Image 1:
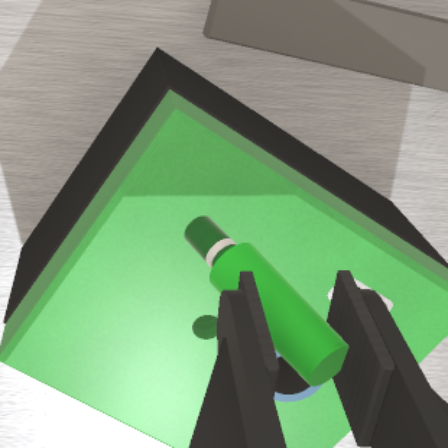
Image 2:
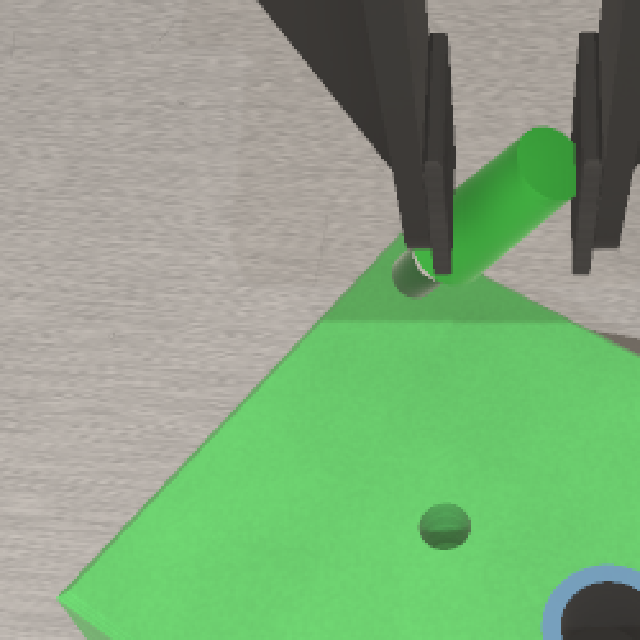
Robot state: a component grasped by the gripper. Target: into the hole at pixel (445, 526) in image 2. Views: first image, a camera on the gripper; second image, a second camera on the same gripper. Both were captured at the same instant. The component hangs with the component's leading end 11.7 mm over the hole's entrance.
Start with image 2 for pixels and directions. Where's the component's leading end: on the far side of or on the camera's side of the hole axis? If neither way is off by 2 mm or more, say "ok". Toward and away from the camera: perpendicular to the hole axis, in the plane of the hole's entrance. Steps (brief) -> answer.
Image 2: tip at (412,277), hole at (445,526)
Image 1: tip at (197,228), hole at (206,327)
Let g be the gap along the axis, d the offset away from image 2's camera, and s the offset to the right in image 2
s ≈ -1.1 mm
In image 2 it looks 33.3 mm out along the axis: 0.46 g + 0.89 d + 0.01 s = 33.3
In image 1 it looks -18.4 mm out along the axis: 0.59 g - 0.8 d + 0.09 s = -18.4
Solving: g = 11.6 mm, d = 31.4 mm
=> Far side

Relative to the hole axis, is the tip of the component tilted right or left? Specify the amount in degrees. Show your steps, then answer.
Tip at (412,277)
30 mm back along its center line: (524,185)
If it were straight, that would be at (394,106)
The difference has a component of 121.5 px right
At about 8.9 px/mm, that's 121.5 / 8.9 = 13.7 mm
Its tail end leans asin(13.7 / 30) = 27° that way, so its tip points left
=> 27 degrees left

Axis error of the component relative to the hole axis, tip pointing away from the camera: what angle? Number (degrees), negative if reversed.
20
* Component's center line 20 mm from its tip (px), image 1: (264,298)
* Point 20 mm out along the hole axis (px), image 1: (220,387)
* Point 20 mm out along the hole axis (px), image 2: (437,443)
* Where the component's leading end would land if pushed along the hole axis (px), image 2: (417,329)
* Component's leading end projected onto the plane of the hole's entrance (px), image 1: (190,202)
